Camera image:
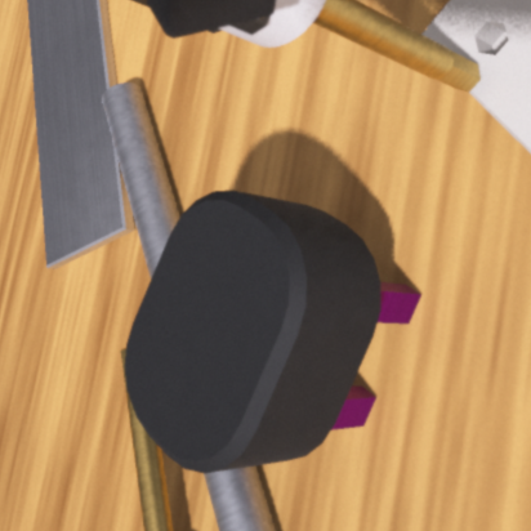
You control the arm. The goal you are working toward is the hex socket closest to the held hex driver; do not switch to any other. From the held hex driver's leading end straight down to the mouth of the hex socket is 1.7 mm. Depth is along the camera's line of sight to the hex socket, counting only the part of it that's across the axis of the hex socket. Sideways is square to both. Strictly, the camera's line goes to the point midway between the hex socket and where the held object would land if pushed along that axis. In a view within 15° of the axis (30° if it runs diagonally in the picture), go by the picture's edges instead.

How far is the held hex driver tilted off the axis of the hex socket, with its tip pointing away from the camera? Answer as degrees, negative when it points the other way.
-4
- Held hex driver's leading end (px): (468, 77)
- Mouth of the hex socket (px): (491, 38)
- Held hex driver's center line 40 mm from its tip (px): (330, 9)
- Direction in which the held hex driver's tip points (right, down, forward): [0.69, 0.26, 0.68]
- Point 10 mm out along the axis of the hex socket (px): (465, 23)
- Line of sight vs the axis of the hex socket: 31°
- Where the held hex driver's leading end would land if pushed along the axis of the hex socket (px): (472, 79)
